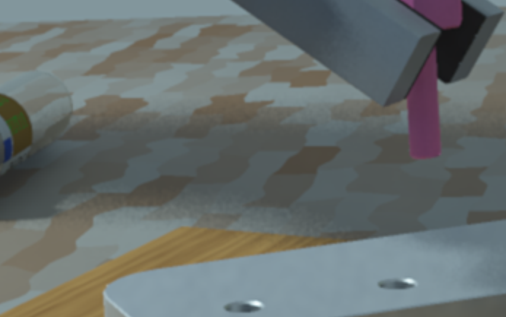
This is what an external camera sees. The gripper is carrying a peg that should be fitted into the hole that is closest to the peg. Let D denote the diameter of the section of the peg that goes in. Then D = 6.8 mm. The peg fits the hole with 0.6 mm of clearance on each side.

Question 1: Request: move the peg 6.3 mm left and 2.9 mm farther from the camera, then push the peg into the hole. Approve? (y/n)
No. Tilt the peg's top 3° right, pivoting on its tip. Then make that move, and slide it straight in.

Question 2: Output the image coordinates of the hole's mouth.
(397, 283)

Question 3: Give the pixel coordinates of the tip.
(425, 156)

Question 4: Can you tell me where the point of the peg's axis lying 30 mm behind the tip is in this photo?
(417, 19)

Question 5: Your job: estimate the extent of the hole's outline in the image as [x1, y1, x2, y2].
[379, 279, 415, 288]

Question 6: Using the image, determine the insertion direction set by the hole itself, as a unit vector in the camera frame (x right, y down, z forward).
[0.07, 0.94, 0.33]

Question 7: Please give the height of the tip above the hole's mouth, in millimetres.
30.1 mm

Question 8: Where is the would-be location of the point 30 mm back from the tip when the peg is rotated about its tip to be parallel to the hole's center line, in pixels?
(425, 19)

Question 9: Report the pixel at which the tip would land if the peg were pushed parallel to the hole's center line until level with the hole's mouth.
(425, 287)

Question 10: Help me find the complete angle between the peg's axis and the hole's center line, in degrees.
4°
